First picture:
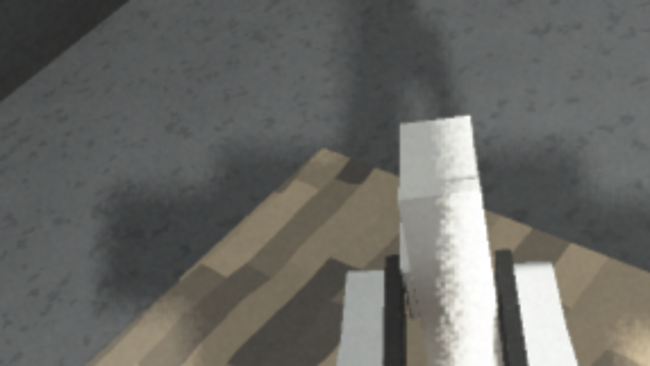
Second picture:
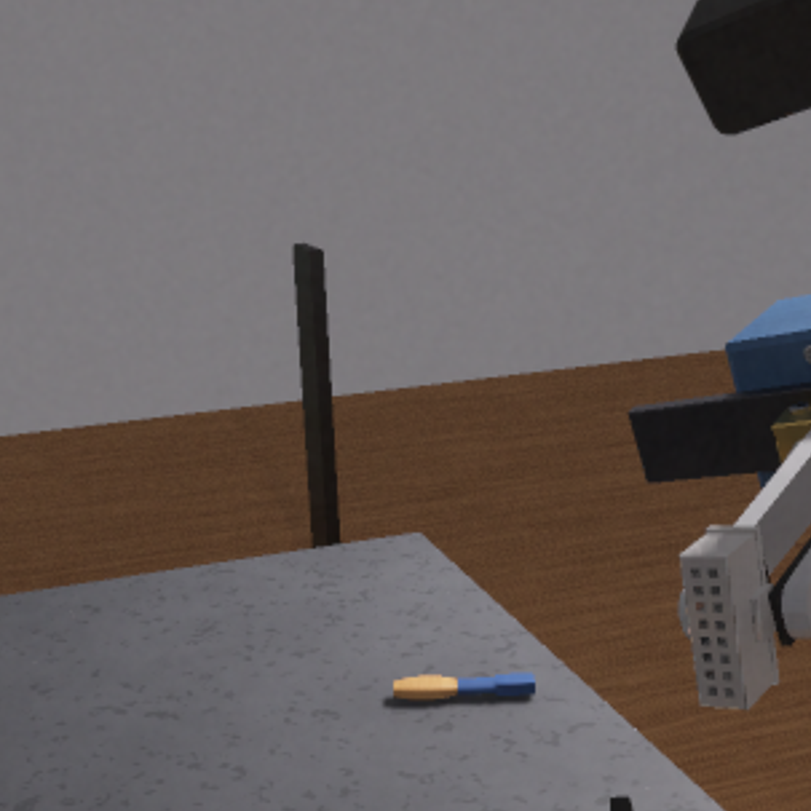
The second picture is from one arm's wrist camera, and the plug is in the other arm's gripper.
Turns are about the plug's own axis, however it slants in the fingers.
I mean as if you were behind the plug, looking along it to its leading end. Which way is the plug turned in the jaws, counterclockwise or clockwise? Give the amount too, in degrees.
4° counterclockwise
